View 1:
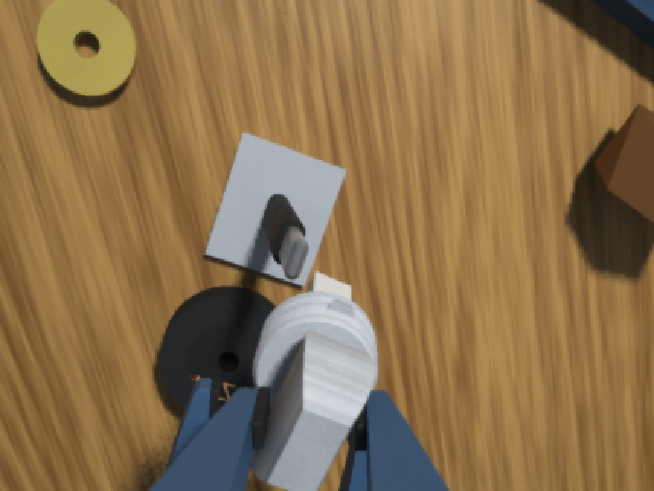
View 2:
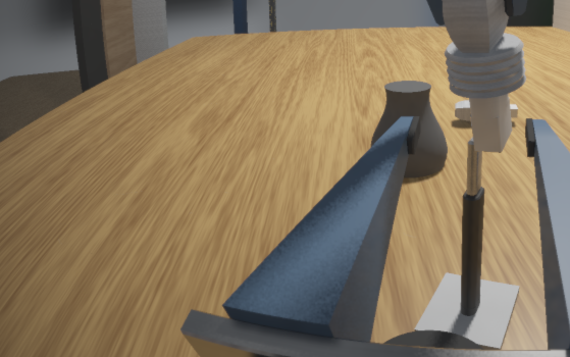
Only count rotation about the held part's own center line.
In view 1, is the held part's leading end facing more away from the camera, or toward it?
away
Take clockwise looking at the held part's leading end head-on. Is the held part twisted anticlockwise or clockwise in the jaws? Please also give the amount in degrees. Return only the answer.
anticlockwise, 23.0°
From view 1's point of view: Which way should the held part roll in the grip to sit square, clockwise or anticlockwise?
anticlockwise
